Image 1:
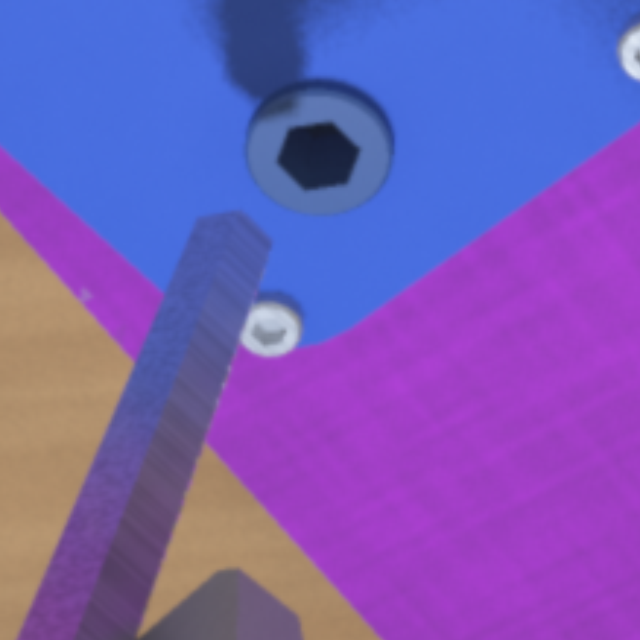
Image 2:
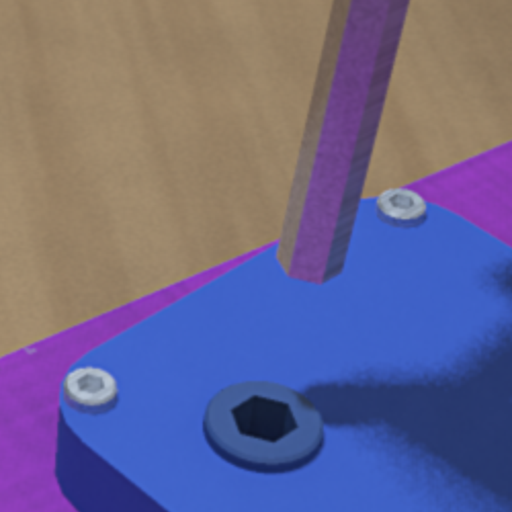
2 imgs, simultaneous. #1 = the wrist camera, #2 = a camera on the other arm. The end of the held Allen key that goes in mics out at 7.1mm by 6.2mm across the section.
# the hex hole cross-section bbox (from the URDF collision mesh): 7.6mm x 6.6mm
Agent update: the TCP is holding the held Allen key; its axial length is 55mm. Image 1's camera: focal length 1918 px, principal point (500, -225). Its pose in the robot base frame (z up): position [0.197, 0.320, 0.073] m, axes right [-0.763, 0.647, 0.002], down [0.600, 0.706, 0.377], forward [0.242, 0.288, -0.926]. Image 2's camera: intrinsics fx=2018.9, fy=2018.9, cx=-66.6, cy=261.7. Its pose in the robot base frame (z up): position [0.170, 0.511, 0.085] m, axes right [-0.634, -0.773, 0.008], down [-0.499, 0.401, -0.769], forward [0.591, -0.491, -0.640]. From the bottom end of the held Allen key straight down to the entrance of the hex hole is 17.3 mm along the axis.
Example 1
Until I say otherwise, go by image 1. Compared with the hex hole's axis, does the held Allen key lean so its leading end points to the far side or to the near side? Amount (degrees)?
3 degrees to the far side
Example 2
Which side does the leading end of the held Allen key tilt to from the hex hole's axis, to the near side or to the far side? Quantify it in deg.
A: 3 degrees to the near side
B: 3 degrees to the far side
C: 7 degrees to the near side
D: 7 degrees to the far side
B
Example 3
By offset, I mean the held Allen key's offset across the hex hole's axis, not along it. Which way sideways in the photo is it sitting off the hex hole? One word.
left
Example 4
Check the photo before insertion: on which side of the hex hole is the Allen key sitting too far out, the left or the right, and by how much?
The left, 5.7 mm
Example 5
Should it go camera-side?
No.
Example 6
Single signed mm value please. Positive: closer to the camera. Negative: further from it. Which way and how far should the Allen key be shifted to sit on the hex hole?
-2.2
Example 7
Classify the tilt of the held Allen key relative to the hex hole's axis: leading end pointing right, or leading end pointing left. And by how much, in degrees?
5 degrees right
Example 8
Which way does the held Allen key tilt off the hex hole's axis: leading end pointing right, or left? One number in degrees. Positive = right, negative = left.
5
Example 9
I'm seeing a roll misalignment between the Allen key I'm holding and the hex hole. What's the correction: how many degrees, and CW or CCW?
3° CW
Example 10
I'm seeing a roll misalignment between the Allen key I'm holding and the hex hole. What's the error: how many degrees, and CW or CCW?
3° CCW
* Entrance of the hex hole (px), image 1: (318, 156)
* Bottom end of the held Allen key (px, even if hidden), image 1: (231, 244)
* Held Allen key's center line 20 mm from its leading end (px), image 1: (170, 402)
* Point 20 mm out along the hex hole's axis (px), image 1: (296, 301)
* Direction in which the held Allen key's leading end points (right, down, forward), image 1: [0.07, -0.31, 0.95]
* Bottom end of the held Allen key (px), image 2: (308, 267)
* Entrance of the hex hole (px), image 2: (264, 418)
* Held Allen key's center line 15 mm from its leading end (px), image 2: (336, 148)
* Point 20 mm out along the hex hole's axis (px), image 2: (286, 279)
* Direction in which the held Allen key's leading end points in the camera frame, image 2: [-0.08, 0.81, 0.58]
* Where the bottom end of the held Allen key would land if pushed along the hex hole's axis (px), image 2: (288, 386)
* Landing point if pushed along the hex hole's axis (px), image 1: (256, 124)
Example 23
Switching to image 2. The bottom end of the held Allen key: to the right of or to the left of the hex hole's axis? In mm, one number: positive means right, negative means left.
2.1
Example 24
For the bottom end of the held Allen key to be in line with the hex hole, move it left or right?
Left
